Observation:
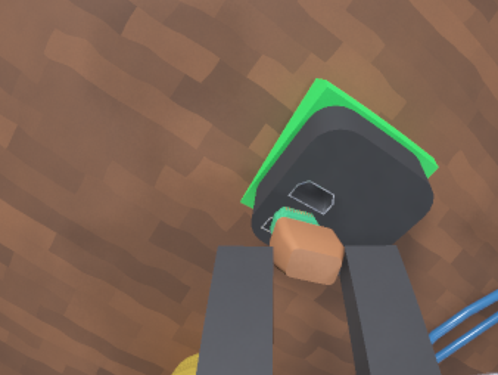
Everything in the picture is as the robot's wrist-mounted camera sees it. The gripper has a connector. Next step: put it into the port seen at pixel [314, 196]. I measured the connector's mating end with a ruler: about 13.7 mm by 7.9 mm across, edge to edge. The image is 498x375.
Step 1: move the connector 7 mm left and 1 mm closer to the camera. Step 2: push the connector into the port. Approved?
No. That move goes the wrong way. Tilt the connector's rear end 10 degrees left and 22 degrees farther from the camera, pivoting on its tip. Turn it 15 degrees clockwise, as seen from its rear end. Move the connector 7 mm right and 1 mm closer to the camera. Then slide it straight in.
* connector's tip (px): [294, 221]
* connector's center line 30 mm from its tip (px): [311, 262]
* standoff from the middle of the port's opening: 12 mm
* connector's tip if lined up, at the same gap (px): [314, 219]
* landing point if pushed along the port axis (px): [294, 198]
